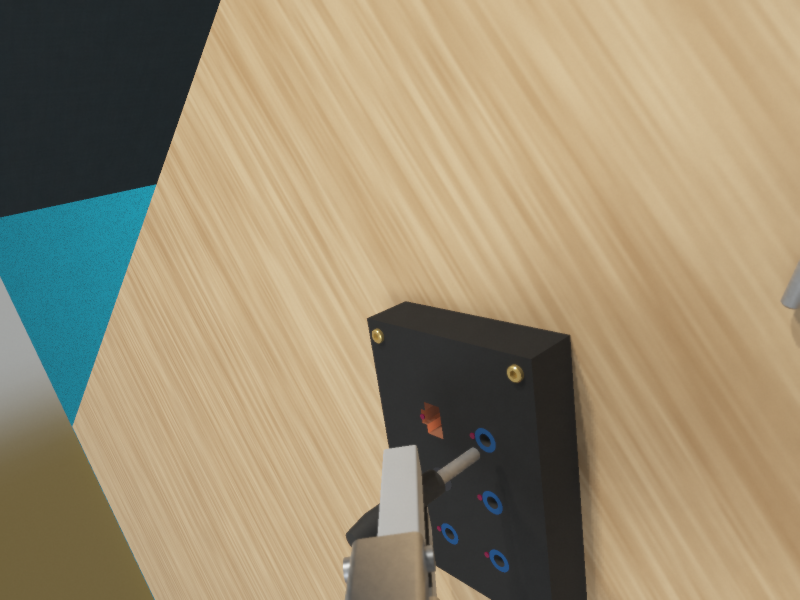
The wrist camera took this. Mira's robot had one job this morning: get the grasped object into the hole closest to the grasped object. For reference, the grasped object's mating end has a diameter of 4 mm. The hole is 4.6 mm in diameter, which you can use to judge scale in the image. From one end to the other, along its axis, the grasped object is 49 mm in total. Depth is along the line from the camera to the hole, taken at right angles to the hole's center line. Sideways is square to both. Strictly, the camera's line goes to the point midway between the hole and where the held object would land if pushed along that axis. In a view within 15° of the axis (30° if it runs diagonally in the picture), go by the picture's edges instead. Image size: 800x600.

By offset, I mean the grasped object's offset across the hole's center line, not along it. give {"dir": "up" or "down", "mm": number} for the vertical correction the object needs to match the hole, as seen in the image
{"dir": "up", "mm": 2}

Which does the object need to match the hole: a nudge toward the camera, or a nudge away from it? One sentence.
It needs a nudge away from the camera.

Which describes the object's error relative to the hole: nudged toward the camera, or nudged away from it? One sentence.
It's nudged toward the camera.
